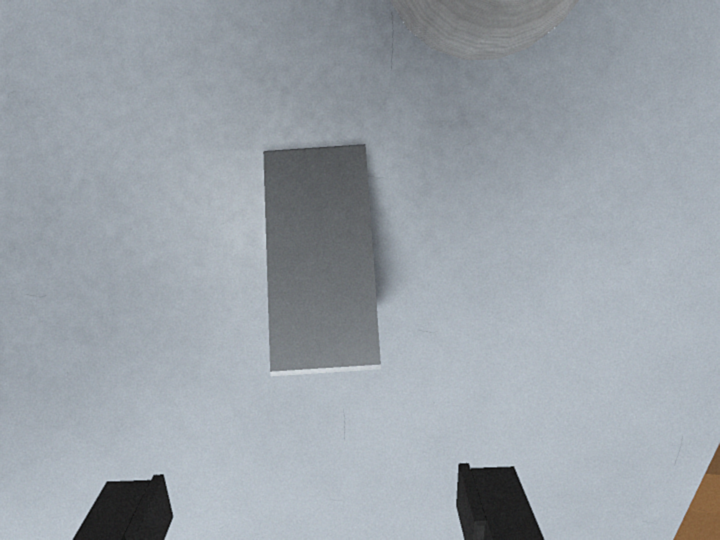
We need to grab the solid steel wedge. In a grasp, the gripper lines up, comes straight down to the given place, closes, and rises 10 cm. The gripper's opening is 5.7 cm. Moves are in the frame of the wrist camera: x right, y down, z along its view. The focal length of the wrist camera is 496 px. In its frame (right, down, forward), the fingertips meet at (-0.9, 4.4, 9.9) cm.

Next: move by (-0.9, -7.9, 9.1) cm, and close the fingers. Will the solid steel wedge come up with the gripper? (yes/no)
no
